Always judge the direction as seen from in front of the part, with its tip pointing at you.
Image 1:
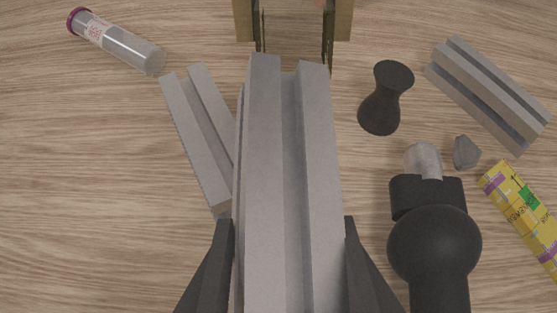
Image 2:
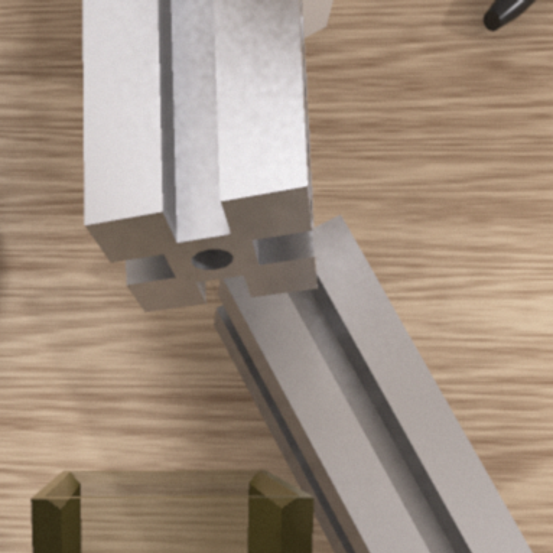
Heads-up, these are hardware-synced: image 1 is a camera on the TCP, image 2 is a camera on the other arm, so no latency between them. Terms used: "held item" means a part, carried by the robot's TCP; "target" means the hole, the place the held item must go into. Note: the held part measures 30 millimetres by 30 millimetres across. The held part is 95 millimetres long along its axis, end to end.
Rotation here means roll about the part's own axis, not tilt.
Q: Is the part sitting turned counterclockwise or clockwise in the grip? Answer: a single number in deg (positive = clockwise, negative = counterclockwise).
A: -16

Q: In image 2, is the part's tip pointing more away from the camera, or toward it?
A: toward

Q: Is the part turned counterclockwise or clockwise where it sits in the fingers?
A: counterclockwise
